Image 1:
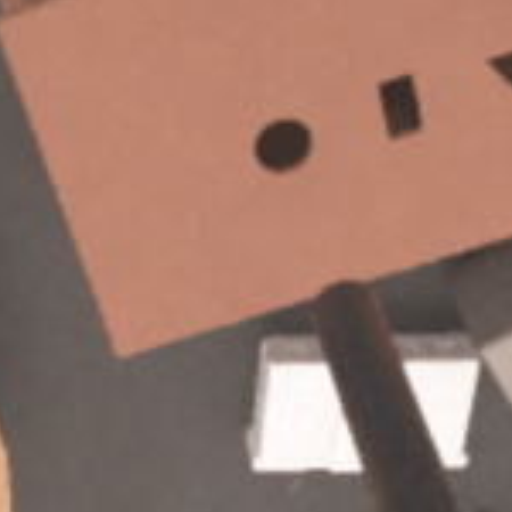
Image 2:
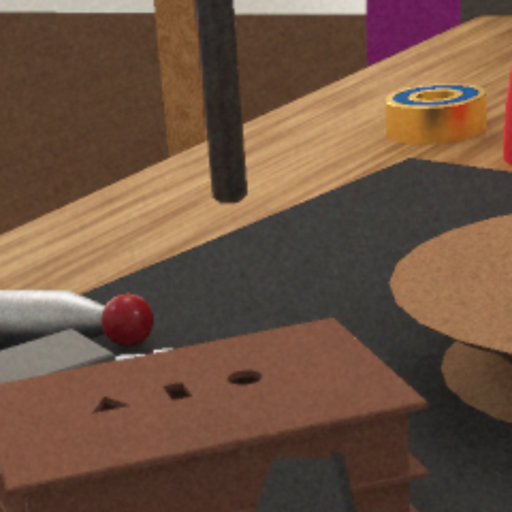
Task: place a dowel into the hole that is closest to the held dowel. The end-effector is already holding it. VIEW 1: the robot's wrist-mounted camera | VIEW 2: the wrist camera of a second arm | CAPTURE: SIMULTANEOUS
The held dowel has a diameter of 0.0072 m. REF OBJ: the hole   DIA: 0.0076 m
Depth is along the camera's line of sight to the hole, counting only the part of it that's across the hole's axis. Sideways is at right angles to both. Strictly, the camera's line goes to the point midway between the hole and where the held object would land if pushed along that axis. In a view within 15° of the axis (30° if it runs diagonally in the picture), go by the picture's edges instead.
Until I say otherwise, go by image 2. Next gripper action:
It's lined up and straight, so push it straight in.

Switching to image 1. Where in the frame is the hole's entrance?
(283, 146)

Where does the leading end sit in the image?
(341, 303)

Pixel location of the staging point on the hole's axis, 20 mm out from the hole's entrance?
(310, 219)

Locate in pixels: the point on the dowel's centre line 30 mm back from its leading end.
(402, 468)

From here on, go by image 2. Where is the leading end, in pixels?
(230, 200)

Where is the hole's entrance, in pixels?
(244, 377)

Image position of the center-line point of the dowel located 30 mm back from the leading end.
(218, 49)

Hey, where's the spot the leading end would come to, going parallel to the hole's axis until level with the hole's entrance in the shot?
(244, 377)

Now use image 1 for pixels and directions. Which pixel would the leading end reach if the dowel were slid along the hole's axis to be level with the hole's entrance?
(283, 146)

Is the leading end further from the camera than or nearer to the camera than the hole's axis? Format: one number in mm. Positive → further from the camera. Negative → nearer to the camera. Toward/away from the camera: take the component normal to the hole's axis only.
0.0
